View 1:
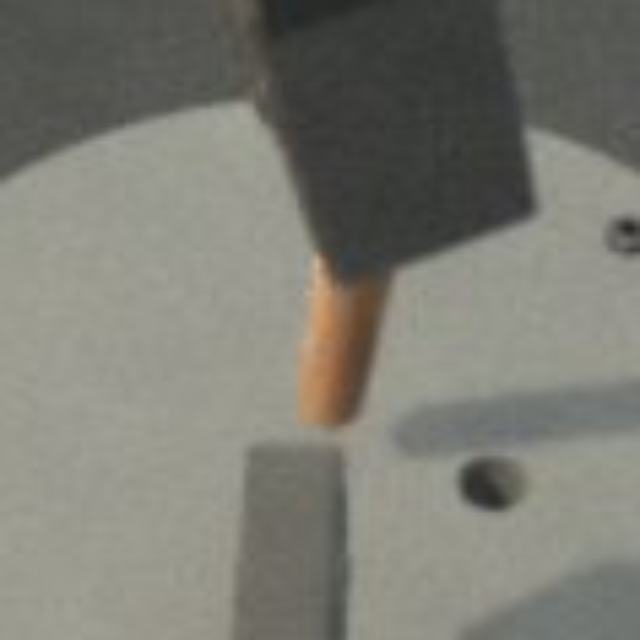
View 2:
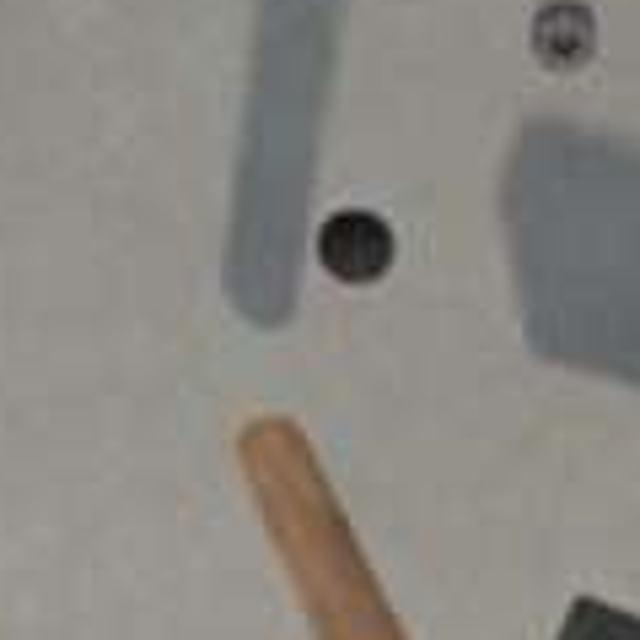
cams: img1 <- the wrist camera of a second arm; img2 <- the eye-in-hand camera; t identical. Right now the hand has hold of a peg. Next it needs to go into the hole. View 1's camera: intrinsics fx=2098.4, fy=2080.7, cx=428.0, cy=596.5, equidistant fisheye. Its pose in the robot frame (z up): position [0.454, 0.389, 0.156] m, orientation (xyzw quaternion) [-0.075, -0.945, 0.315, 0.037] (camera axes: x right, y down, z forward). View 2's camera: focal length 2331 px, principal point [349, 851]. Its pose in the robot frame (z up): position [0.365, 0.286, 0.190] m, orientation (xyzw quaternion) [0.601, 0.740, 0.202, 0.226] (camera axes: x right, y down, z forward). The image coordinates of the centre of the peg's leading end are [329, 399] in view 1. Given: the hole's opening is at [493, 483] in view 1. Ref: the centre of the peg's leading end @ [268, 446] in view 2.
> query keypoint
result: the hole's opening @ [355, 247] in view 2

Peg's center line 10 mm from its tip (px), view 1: [340, 344]
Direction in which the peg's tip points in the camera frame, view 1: [-0.13, 0.33, 0.94]
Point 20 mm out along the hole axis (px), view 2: [328, 357]
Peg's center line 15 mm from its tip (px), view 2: [313, 540]
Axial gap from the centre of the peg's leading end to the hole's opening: 8 mm
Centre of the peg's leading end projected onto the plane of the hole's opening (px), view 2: [282, 398]
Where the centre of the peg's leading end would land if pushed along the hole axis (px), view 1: [330, 469]

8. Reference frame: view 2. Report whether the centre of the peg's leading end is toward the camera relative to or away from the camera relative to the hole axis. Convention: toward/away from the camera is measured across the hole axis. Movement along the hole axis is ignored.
Away

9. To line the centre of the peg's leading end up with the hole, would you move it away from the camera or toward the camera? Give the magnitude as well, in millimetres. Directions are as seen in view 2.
13 mm toward

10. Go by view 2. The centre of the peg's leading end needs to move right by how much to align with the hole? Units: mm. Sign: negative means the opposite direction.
2

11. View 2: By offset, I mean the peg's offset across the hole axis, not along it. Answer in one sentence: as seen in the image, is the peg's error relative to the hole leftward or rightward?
Its error is leftward.

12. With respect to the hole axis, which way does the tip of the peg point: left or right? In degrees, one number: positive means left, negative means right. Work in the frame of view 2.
18.0

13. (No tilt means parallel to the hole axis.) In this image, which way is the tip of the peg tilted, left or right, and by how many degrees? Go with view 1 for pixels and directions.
Left, 6.3 degrees
